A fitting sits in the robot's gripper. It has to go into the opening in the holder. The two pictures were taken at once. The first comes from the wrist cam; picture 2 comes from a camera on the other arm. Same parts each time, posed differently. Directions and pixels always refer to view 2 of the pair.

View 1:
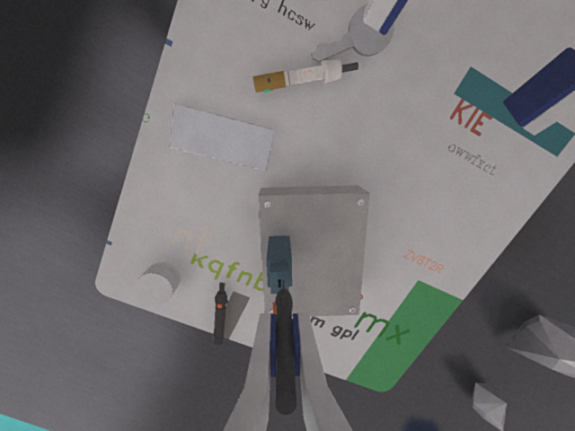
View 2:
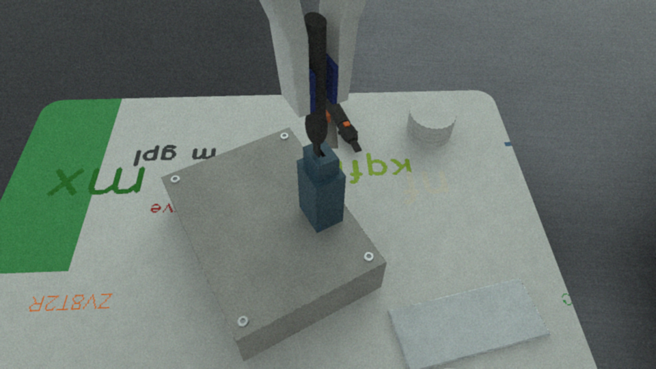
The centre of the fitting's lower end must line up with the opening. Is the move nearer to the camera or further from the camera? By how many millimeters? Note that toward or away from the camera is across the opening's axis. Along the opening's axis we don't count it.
0.9 mm further
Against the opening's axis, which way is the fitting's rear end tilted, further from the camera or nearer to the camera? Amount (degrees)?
0°
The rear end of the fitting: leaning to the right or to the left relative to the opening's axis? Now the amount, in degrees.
0°
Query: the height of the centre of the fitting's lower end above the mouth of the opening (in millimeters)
0.2

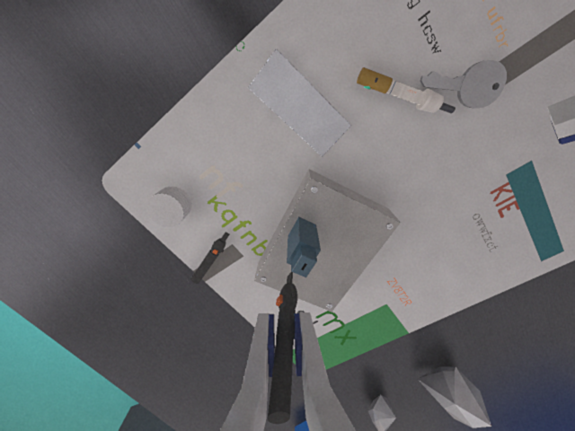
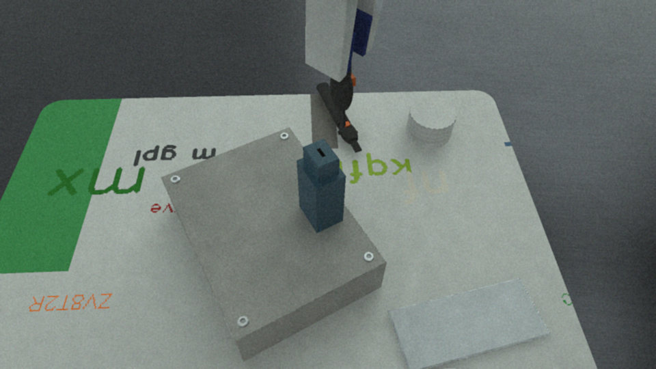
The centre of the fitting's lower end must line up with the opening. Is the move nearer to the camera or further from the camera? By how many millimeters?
3.8 mm nearer
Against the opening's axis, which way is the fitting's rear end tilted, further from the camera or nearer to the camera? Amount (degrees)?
4° further
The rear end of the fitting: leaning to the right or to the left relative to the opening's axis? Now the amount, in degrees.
3° left
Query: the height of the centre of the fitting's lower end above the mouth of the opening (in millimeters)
11.9

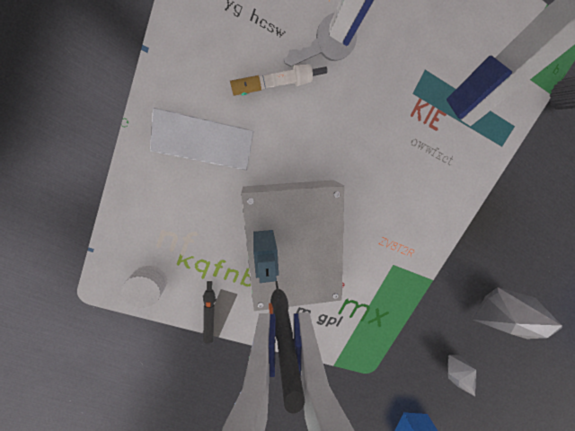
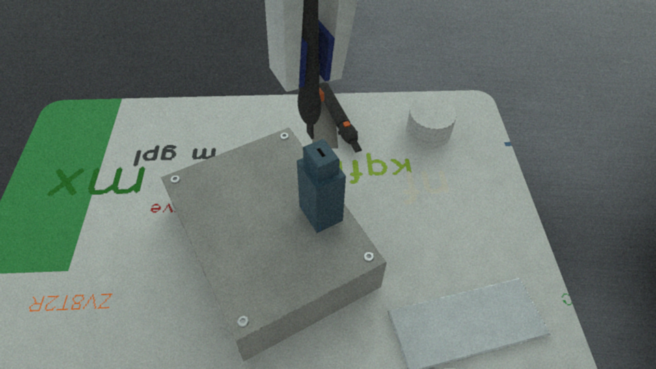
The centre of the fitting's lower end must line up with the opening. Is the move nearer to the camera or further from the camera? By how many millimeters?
0.9 mm further
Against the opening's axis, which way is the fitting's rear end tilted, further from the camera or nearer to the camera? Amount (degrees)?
0°
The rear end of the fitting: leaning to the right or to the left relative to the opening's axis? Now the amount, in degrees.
0°
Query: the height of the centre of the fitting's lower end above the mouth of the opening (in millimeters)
10.3

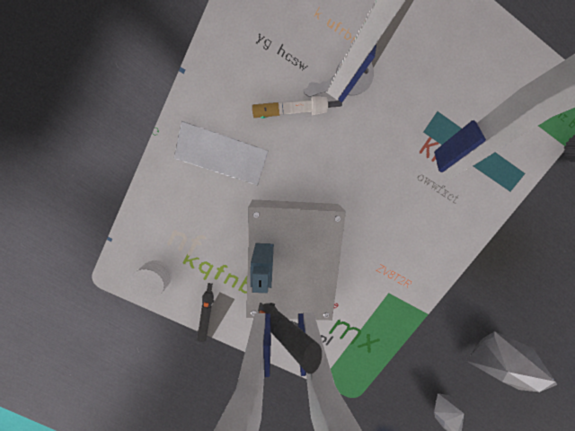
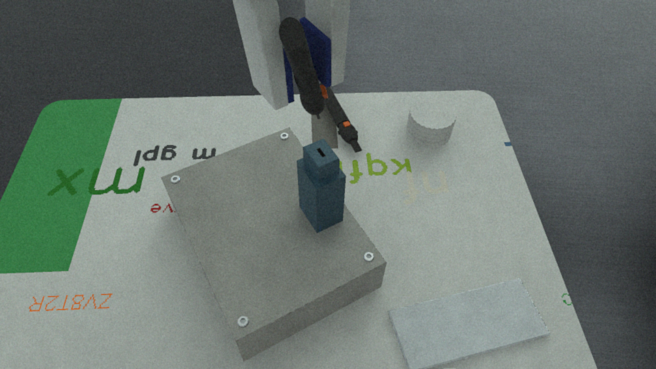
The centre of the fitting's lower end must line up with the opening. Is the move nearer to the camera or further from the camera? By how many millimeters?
0.4 mm further
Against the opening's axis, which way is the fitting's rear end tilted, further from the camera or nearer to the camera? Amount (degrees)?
28° nearer
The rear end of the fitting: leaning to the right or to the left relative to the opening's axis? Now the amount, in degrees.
6° left
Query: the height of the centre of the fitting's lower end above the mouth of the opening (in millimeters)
20.6

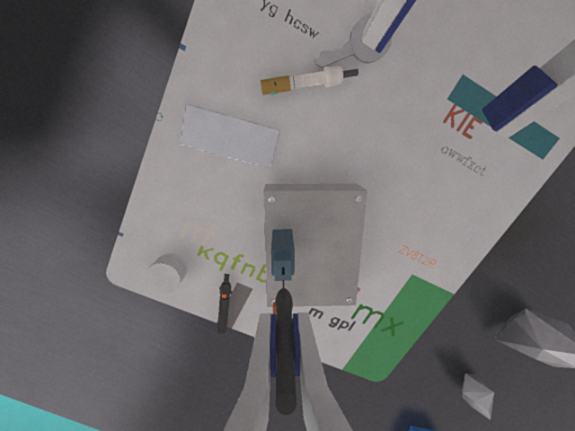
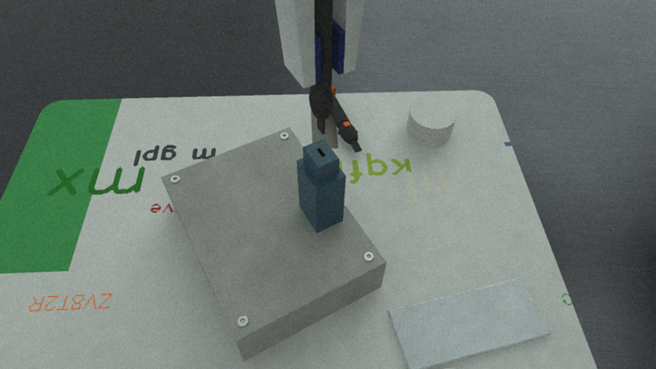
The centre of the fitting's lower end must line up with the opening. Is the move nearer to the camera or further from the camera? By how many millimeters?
0.0 mm
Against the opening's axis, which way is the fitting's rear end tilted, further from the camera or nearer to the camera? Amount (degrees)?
0°
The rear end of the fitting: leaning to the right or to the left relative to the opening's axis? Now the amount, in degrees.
0°
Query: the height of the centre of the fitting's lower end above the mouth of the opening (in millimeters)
11.6
